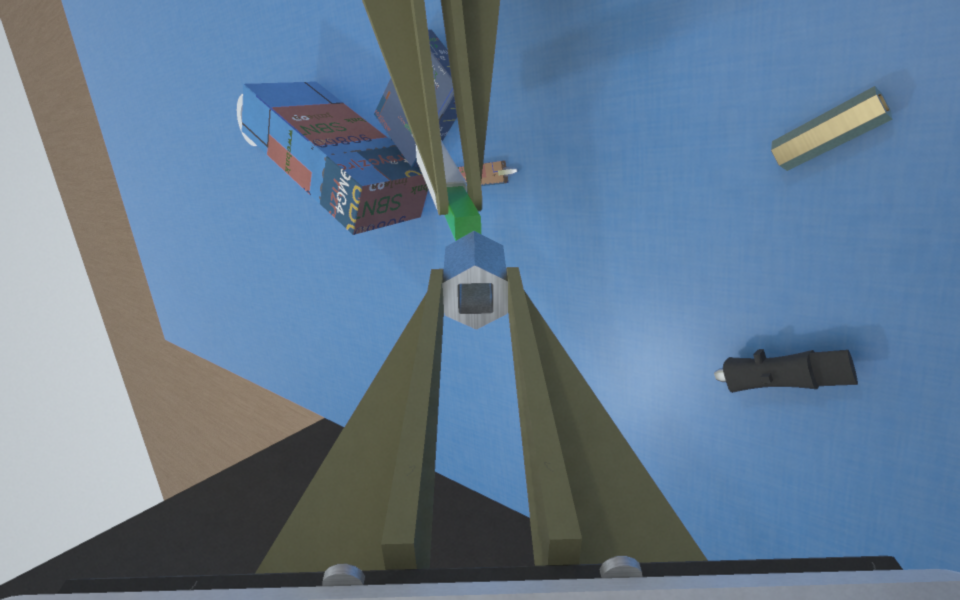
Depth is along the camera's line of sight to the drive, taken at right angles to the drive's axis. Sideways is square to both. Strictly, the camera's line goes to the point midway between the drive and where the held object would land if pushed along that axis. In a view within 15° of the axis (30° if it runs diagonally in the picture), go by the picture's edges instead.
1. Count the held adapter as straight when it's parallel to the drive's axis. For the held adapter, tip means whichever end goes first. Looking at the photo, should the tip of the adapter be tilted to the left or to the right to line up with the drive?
To the left.
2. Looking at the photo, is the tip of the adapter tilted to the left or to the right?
To the right.
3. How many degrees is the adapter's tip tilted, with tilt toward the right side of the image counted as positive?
10°
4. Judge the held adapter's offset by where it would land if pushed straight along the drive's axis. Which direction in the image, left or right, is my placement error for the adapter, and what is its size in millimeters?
Left, 2.6 mm
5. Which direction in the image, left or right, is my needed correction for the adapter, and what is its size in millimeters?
Right, 2.6 mm
